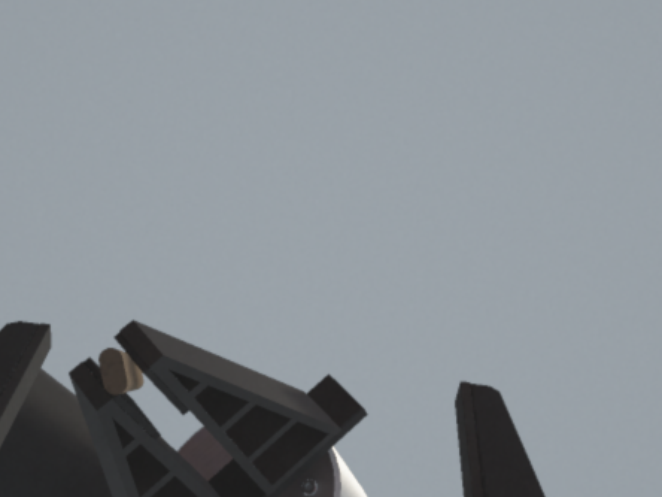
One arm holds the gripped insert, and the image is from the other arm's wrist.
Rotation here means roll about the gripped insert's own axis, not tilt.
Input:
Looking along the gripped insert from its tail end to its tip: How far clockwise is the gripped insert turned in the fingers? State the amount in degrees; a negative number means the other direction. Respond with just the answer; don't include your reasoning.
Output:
-28
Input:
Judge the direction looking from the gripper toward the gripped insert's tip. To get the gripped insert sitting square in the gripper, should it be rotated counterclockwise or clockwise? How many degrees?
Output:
clockwise, 28°
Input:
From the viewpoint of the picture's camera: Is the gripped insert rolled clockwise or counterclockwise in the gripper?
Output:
clockwise
